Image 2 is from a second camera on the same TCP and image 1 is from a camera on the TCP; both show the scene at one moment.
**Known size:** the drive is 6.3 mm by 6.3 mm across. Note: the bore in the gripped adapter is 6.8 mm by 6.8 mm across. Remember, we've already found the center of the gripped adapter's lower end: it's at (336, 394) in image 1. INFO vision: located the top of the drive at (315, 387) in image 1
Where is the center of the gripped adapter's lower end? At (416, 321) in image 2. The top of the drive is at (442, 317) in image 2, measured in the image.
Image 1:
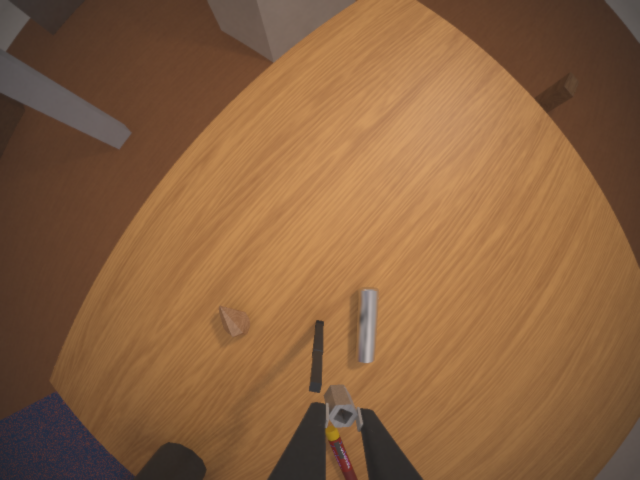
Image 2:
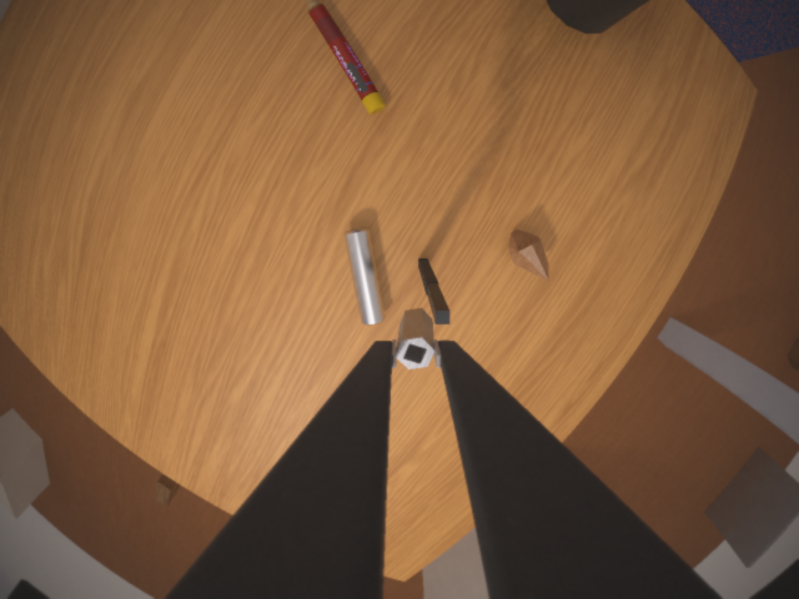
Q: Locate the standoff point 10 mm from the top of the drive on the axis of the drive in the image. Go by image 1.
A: (314, 396)
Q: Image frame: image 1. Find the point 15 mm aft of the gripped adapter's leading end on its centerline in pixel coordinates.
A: (340, 406)
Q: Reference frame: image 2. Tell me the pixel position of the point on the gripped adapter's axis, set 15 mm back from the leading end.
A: (415, 339)
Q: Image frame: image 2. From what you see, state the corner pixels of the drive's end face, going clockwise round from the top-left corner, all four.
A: (435, 310), (450, 310), (449, 324), (435, 324)
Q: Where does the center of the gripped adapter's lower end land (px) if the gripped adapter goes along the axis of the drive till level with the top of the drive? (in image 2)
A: (415, 318)
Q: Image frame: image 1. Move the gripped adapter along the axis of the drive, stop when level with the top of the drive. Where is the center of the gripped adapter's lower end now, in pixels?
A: (336, 390)
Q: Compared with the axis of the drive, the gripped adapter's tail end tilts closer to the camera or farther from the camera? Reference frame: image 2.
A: farther
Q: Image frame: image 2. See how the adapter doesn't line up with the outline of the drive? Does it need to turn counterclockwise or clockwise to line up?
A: counterclockwise
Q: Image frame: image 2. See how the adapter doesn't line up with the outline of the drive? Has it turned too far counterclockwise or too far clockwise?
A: clockwise
